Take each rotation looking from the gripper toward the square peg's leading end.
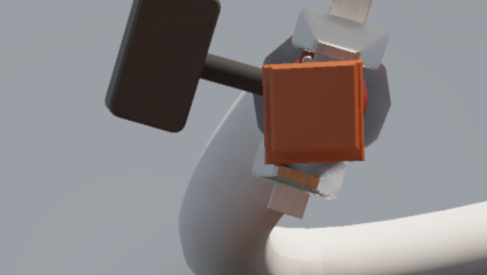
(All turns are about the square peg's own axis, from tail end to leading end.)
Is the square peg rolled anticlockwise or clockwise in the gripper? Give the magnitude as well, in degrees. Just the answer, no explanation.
19 degrees clockwise

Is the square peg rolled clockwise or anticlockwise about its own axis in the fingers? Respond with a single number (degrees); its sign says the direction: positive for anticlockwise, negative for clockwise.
-19
